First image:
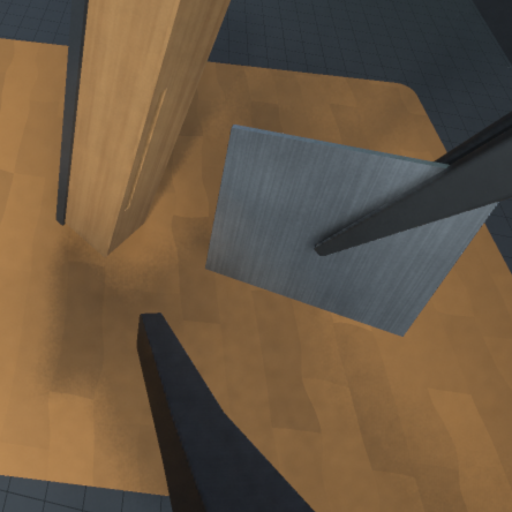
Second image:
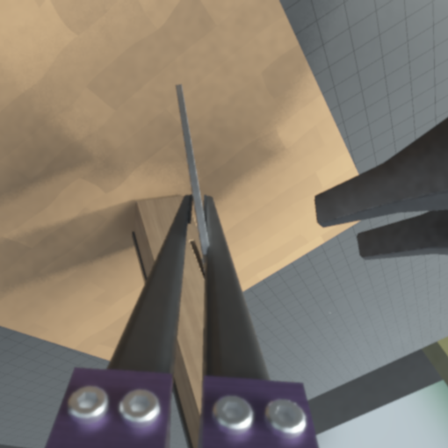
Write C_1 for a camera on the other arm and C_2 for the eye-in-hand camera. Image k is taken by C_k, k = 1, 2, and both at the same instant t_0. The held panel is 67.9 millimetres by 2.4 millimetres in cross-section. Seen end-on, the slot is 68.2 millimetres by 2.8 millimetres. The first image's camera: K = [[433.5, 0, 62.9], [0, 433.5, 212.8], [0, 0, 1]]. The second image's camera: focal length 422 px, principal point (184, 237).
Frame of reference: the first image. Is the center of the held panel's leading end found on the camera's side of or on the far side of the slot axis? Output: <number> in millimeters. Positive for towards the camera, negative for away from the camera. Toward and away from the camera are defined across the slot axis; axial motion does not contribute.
-7.5
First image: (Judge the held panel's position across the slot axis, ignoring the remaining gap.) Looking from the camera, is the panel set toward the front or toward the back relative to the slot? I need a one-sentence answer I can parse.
It is set toward the back.
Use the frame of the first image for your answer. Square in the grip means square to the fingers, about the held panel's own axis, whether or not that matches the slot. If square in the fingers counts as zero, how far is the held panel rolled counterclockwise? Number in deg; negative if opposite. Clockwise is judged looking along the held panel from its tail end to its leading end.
11
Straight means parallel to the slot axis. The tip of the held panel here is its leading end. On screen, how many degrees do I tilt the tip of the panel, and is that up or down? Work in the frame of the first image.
21°, up
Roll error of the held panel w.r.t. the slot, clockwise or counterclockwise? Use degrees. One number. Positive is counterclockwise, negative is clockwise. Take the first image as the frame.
-8
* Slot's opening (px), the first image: (142, 159)
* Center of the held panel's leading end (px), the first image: (217, 205)
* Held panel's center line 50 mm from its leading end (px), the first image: (369, 247)
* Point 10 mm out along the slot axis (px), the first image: (161, 174)
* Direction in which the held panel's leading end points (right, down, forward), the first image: [-0.85, -0.28, 0.45]
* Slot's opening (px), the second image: (209, 286)
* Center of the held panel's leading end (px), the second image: (202, 243)
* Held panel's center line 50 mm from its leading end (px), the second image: (195, 192)
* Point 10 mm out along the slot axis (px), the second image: (212, 275)
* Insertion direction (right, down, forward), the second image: [-0.09, 0.67, 0.74]
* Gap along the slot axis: 32.5 mm
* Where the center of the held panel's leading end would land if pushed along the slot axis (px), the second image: (194, 283)
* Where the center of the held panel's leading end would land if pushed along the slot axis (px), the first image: (151, 157)
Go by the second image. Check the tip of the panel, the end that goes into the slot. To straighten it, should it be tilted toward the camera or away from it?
Toward the camera
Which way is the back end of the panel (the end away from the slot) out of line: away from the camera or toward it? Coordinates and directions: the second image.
Toward it
